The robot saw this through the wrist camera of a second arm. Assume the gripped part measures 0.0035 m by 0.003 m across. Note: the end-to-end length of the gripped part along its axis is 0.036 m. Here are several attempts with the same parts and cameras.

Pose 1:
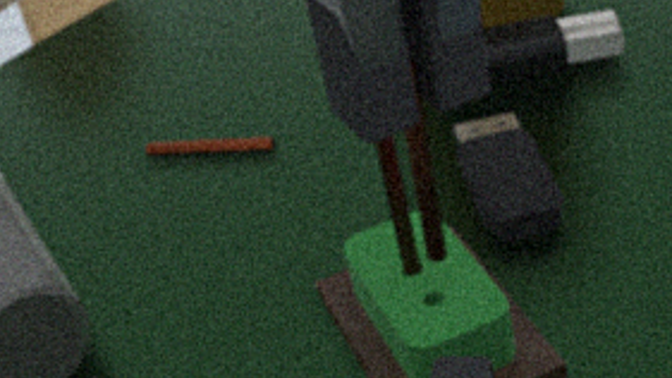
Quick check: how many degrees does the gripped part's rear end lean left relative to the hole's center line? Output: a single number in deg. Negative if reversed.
-1
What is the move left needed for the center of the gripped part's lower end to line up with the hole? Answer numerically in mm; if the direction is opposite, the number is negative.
2.0
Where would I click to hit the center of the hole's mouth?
(434, 298)

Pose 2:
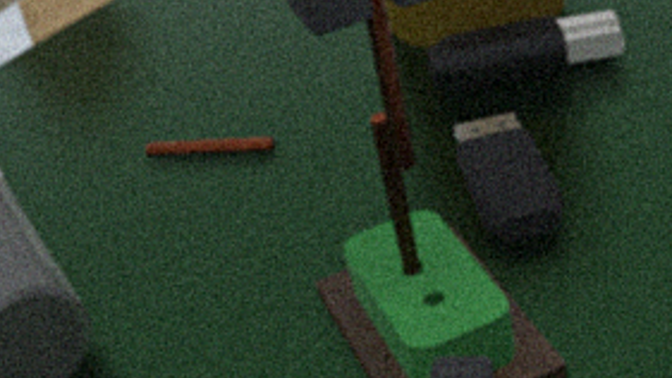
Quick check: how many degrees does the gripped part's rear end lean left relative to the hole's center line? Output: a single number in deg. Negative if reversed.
0
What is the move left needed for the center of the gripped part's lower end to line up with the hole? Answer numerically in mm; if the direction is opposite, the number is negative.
0.0
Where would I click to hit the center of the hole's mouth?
(434, 298)

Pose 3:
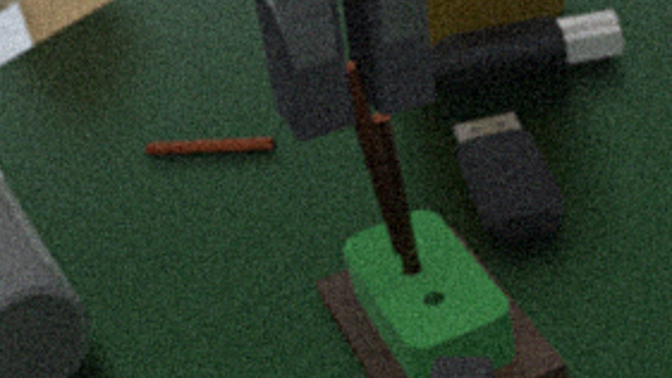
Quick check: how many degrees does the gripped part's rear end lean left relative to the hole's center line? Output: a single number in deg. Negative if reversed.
4
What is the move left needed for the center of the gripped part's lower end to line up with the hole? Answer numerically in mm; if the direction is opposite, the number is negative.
-3.3
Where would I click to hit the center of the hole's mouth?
(434, 298)

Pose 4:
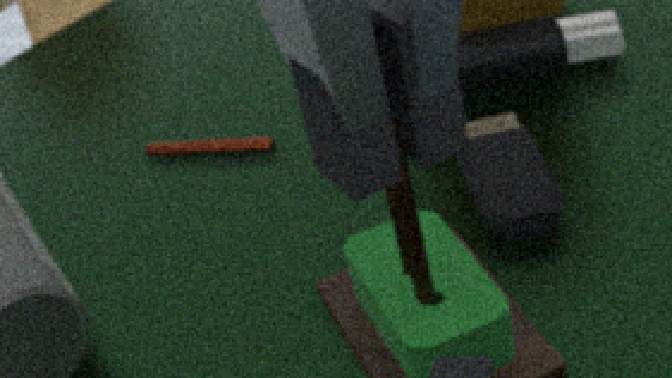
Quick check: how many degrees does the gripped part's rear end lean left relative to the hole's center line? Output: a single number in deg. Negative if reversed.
0
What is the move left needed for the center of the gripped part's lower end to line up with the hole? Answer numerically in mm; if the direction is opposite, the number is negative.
-1.3
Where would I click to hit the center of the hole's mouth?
(434, 298)

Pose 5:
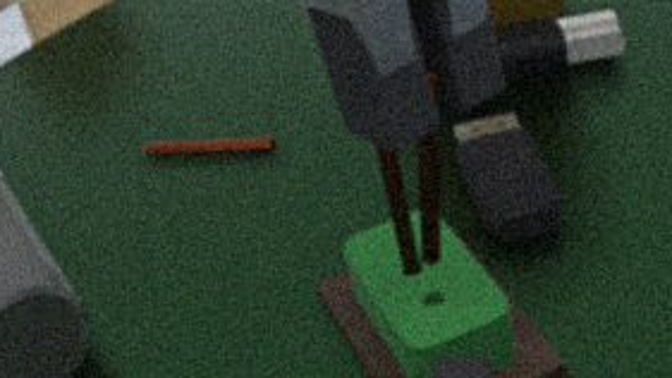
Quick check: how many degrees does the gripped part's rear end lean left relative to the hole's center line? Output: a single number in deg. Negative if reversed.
-8
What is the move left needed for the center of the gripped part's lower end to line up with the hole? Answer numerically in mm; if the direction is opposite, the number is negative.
0.9
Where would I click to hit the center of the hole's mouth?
(434, 298)
